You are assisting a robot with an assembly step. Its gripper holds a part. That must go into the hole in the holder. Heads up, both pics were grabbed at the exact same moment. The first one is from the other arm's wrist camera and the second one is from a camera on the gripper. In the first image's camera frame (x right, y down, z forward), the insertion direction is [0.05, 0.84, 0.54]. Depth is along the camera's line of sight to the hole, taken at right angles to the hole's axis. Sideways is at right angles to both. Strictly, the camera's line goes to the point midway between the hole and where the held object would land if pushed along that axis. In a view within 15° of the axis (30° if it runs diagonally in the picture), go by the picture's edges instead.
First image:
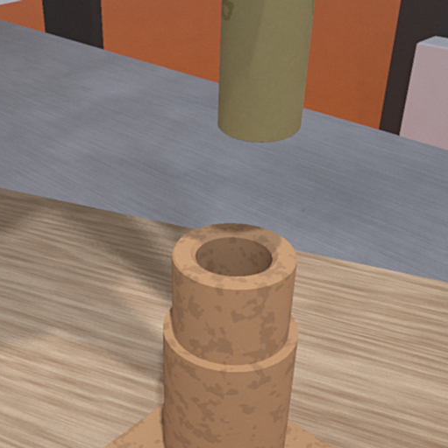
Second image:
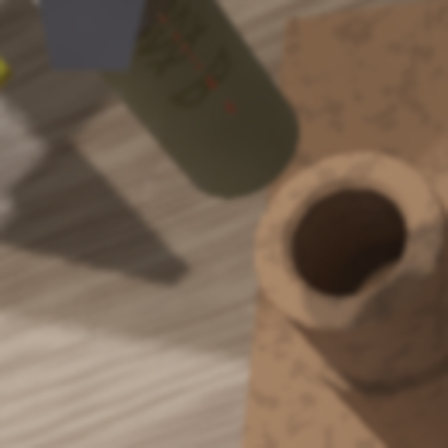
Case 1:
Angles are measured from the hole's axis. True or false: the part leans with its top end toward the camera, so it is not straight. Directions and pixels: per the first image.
True

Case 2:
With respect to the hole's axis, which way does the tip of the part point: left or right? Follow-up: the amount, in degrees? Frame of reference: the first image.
0.0°

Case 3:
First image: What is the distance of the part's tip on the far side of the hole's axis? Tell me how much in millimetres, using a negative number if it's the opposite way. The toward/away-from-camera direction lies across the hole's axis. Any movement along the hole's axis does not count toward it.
-2

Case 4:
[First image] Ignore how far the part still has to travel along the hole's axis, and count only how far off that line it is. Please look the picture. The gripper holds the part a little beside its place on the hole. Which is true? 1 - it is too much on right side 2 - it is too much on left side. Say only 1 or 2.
1

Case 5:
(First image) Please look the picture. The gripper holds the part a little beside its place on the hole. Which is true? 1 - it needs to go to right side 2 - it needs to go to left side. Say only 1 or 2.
2
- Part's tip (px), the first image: (258, 125)
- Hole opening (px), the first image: (233, 252)
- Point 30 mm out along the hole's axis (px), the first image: (241, 108)
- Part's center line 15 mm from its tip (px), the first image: (264, 40)
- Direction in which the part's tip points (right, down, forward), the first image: [0.06, 0.81, 0.59]
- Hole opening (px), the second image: (345, 238)
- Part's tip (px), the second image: (242, 145)
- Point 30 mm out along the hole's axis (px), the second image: (265, 131)
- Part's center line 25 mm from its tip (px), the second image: (150, 28)
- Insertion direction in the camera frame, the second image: [0.46, 0.39, 0.80]
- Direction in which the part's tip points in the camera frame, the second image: [0.49, 0.43, 0.76]
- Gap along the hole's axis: 28 mm
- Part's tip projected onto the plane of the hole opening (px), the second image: (318, 242)
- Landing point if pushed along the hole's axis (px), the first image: (249, 258)
